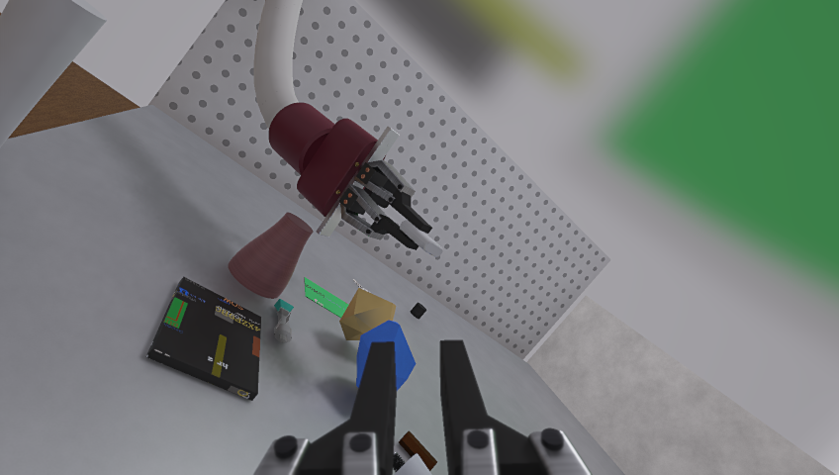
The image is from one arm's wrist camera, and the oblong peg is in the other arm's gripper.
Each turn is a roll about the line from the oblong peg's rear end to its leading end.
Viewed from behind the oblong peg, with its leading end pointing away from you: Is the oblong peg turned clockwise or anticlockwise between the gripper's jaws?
anticlockwise
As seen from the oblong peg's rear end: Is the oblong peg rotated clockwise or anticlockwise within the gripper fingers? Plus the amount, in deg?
anticlockwise, 5.6 deg
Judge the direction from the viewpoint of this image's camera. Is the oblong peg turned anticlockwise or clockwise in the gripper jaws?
clockwise
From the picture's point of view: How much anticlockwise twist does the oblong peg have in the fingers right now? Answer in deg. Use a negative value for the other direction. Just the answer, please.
-5.6
